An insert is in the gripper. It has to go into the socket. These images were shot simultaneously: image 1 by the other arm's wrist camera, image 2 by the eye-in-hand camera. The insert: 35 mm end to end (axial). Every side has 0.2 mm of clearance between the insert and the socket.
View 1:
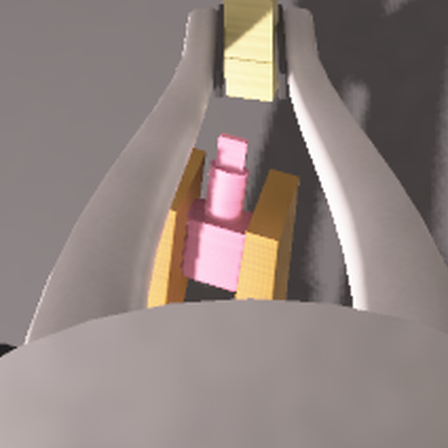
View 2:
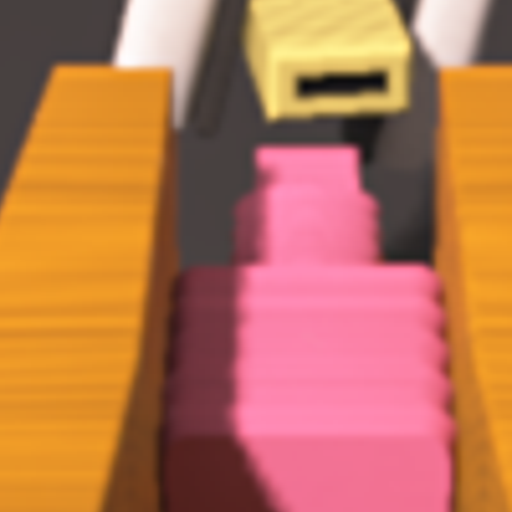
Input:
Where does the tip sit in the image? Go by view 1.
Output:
(234, 138)

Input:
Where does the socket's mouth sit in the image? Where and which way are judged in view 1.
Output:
(252, 93)

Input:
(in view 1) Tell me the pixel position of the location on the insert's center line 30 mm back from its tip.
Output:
(216, 255)

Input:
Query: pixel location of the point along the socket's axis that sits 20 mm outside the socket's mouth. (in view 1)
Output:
(253, 182)

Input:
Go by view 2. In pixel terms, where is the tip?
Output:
(307, 158)

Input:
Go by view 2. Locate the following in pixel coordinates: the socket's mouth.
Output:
(341, 84)

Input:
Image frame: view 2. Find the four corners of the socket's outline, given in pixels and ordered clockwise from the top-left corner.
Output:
(293, 74), (389, 69), (389, 94), (293, 99)

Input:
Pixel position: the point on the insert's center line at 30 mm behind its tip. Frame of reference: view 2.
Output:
(307, 432)

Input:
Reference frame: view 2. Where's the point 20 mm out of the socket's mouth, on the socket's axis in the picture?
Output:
(401, 229)

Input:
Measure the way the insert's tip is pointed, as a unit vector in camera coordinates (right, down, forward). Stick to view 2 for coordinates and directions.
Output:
[0.00, -0.38, 0.92]

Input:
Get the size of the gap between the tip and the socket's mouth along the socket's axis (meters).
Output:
0.0104 m

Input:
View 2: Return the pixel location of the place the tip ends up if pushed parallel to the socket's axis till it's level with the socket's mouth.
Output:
(281, 86)

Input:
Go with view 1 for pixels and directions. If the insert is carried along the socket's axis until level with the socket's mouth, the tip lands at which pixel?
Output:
(232, 90)

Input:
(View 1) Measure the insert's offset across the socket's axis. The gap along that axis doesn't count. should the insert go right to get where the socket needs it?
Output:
yes

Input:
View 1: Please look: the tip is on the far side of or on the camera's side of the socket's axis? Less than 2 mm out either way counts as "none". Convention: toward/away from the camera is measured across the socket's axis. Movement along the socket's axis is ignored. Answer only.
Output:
none

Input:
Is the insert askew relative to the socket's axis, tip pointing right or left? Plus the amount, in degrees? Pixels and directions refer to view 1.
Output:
right, 7.8 degrees

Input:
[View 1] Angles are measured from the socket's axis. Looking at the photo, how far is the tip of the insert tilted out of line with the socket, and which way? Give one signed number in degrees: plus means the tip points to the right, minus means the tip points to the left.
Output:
7.8°

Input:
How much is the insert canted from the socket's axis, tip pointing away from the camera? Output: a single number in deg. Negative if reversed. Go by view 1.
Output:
-2.8

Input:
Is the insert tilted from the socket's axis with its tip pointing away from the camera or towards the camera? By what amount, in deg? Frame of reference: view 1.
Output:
towards, 2.8 degrees

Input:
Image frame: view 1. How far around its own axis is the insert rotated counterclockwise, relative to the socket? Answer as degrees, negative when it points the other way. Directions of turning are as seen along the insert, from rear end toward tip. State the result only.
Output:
0.0
